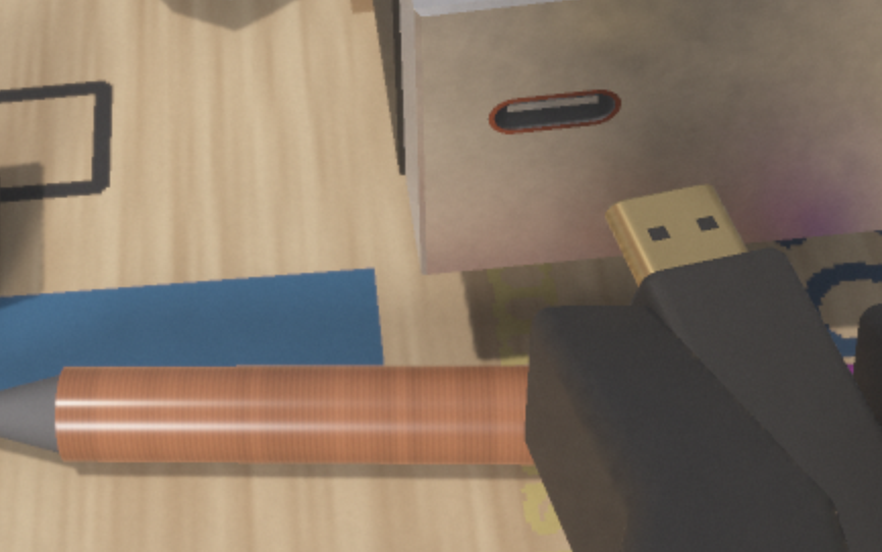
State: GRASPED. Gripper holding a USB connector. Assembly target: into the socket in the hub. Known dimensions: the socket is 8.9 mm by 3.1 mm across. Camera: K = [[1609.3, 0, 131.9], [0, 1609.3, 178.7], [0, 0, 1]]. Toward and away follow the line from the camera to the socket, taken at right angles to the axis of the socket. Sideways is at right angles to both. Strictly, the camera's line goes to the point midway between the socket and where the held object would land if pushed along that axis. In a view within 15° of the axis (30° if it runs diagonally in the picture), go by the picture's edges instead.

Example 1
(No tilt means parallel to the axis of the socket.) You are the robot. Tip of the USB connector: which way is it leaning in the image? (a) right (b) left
b
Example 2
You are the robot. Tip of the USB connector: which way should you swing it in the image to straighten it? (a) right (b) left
a
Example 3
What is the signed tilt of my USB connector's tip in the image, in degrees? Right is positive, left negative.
-10°
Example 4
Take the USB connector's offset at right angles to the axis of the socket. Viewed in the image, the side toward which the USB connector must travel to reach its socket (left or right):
Left
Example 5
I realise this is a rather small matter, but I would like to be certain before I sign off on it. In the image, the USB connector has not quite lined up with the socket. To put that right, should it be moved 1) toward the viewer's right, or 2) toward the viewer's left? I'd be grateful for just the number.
2
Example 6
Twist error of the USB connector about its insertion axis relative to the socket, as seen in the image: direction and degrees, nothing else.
clockwise 9°
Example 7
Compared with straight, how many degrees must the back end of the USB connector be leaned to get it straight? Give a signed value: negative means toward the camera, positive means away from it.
-10°
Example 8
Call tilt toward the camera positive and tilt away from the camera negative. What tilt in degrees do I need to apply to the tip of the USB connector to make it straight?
-10°
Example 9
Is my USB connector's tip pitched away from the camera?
No.
